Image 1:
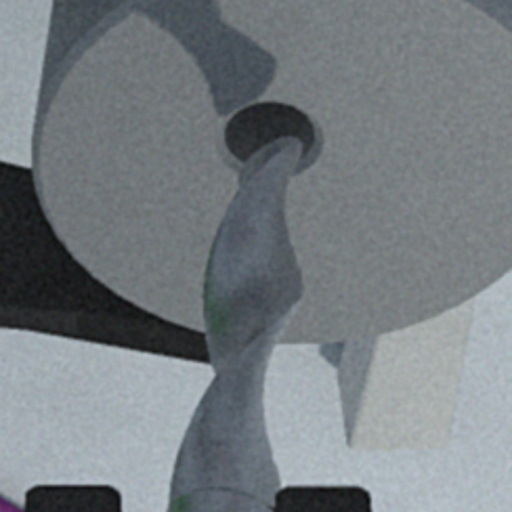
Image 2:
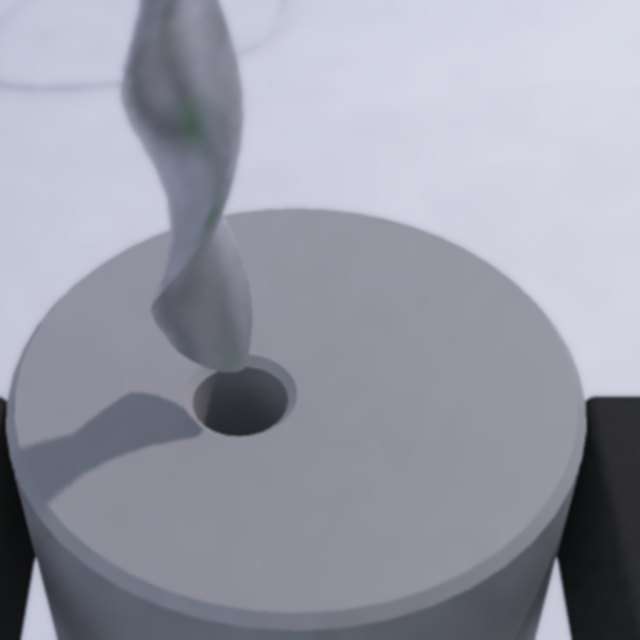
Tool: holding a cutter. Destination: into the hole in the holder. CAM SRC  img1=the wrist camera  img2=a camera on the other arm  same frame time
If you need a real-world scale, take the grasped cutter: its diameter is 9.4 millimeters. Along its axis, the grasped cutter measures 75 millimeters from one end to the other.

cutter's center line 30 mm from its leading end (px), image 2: (181, 88)
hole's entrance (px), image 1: (269, 141)
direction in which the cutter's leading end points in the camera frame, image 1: [0.12, -0.73, 0.67]
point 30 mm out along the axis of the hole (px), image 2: (228, 139)
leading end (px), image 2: (205, 347)
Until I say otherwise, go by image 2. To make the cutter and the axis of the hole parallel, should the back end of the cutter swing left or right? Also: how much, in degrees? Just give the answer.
right, 1 deg
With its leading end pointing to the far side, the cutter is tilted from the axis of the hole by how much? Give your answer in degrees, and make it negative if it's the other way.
6
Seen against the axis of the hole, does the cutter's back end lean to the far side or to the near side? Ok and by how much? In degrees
near side, 6 deg
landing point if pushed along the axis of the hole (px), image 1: (269, 119)
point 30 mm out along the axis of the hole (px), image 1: (272, 366)
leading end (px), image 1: (269, 163)
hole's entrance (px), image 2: (240, 394)
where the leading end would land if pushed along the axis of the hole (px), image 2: (208, 395)
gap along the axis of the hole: 7 mm
